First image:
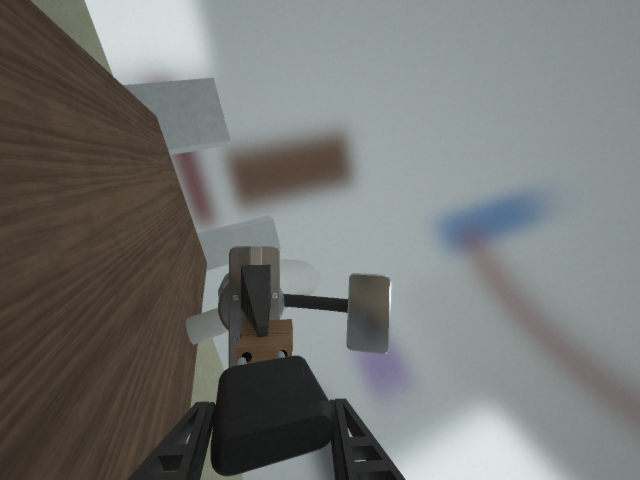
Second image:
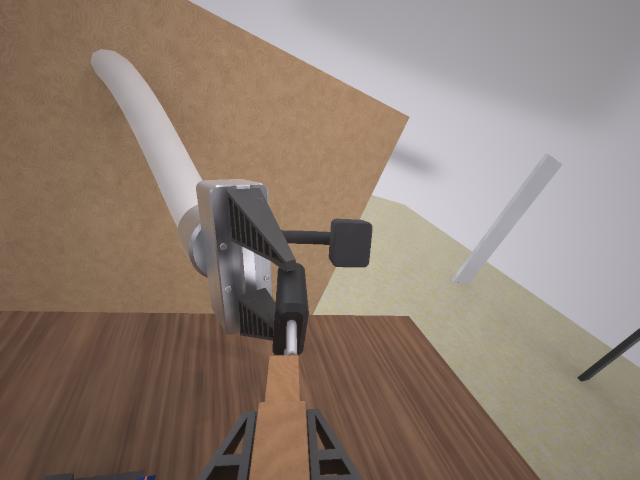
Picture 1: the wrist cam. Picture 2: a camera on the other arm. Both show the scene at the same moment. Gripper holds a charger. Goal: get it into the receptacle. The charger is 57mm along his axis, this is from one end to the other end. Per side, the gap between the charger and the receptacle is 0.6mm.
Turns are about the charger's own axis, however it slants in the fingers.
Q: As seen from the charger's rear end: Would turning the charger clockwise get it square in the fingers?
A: yes
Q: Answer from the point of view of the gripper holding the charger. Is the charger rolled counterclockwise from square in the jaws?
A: yes
